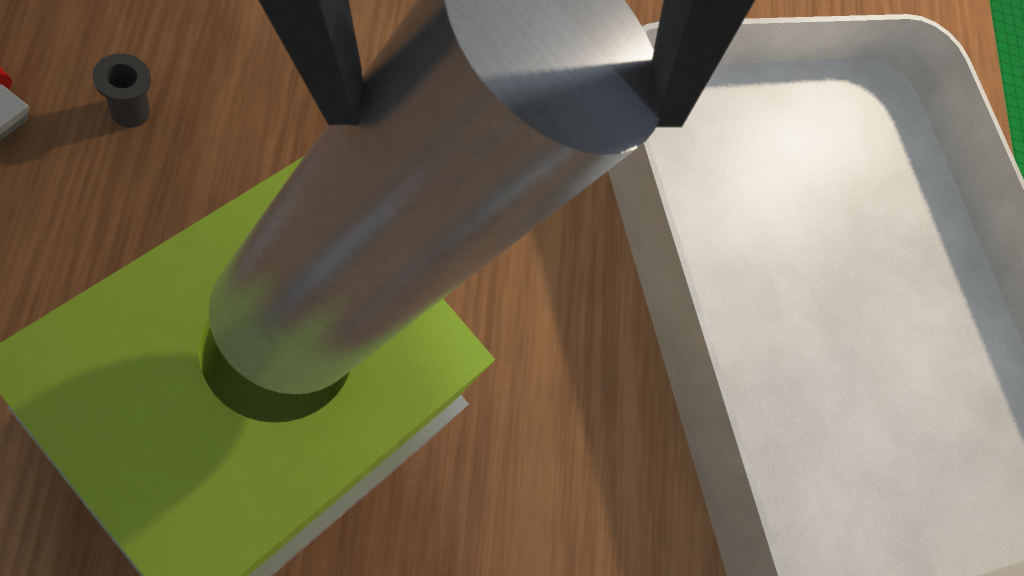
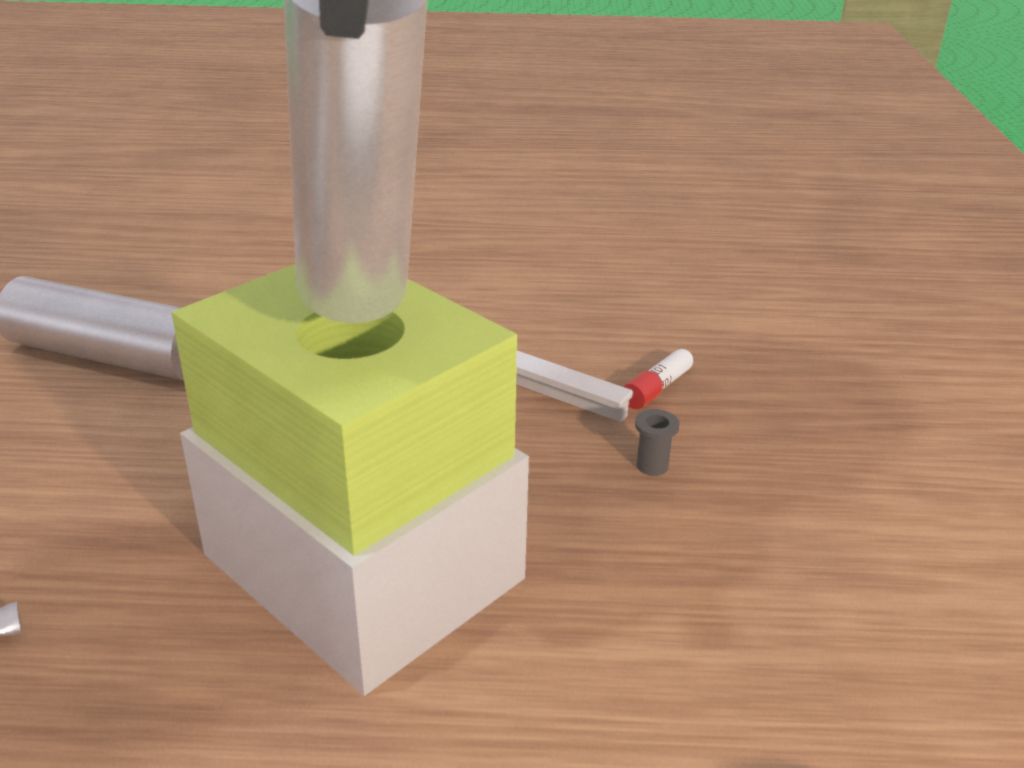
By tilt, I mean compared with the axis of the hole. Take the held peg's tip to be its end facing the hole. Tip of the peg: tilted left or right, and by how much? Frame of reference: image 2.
Left by 4°
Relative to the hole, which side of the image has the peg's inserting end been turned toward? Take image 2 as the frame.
Left
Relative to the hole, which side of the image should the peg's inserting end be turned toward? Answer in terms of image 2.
Right
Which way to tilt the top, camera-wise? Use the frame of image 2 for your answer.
Away from the camera.
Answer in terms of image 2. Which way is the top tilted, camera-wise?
Toward the camera.
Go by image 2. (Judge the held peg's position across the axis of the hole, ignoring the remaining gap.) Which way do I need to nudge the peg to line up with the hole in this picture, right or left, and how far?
Left, 1.5 mm
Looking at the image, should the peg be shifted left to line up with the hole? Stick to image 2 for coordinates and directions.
Yes
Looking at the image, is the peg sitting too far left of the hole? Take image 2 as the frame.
No
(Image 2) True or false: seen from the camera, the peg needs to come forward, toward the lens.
False
